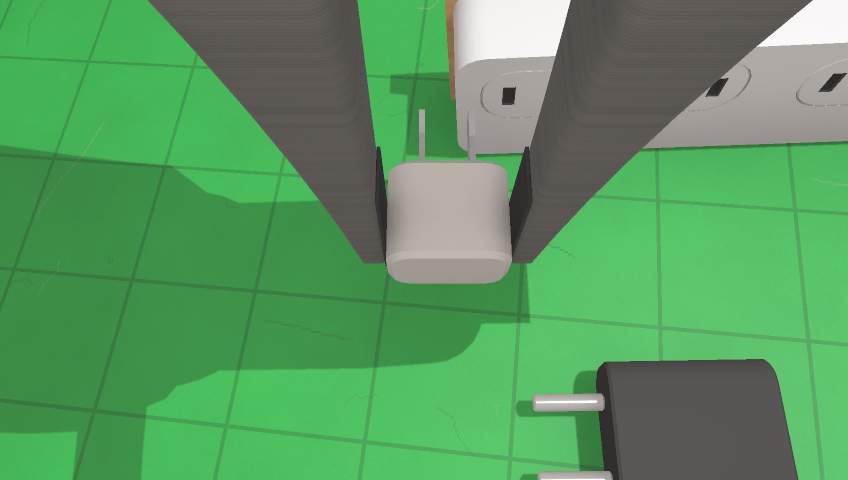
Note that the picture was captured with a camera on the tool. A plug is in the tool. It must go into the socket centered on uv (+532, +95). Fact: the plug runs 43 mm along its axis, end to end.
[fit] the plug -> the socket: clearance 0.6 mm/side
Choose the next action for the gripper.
Turn the plug 4.2° anticlockwise, as seen from its rear end. Move the plug 23.0 mm to the right and 5.6 mm further from the camera. Then guide it straight in.
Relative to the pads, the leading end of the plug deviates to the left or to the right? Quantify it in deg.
0.0°
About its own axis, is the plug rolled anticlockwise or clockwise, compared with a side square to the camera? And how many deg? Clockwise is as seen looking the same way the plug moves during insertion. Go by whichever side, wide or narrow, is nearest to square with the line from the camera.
2.3° clockwise
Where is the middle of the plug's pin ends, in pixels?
x=446, y=115
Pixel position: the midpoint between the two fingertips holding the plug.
x=447, y=242
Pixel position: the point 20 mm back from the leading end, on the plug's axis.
x=447, y=183
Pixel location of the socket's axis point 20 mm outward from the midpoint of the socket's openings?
x=537, y=160
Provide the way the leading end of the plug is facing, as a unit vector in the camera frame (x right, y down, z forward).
[0.00, -0.93, 0.37]
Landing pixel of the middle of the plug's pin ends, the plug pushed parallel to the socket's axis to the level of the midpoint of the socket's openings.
x=445, y=89
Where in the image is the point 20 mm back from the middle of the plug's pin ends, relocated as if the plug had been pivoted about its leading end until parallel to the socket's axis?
x=447, y=183
